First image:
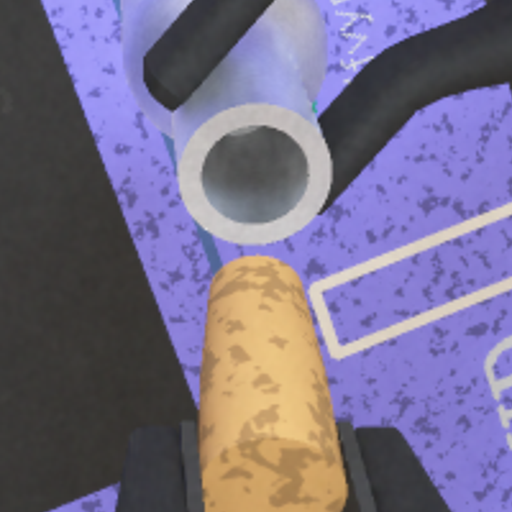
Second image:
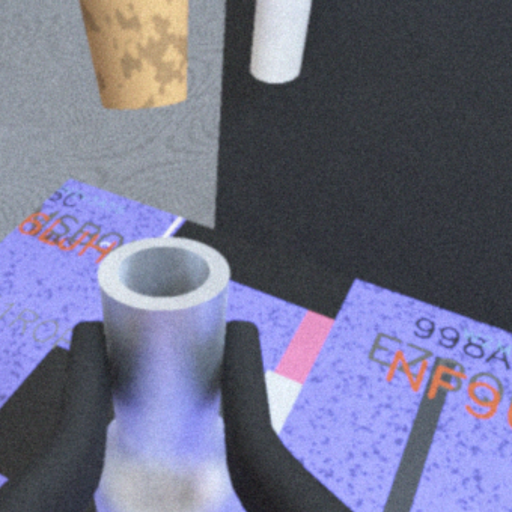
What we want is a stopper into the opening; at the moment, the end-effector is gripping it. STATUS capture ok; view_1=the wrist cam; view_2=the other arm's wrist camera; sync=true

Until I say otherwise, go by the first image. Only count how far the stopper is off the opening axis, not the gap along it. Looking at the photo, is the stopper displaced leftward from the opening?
Yes
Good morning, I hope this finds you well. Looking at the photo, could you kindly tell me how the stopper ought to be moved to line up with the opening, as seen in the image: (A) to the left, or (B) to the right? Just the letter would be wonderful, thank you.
B
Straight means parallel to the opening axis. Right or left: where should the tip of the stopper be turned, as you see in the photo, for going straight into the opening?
left
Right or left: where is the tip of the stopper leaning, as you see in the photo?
right
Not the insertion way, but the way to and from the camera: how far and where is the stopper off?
4.0 mm too far from the camera
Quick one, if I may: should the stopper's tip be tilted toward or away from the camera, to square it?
Away
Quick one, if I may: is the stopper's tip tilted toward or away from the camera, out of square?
Toward
